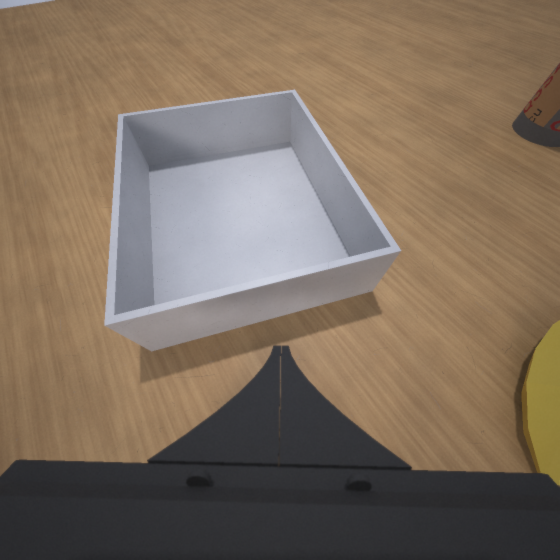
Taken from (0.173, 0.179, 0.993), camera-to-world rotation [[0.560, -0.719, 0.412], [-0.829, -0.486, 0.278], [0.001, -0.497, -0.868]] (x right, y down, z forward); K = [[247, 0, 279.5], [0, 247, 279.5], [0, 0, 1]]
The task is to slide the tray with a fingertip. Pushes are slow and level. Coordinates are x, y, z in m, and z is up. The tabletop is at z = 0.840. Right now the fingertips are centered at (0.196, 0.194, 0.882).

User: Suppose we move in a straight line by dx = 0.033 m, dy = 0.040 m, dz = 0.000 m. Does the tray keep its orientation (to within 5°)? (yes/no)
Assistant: yes
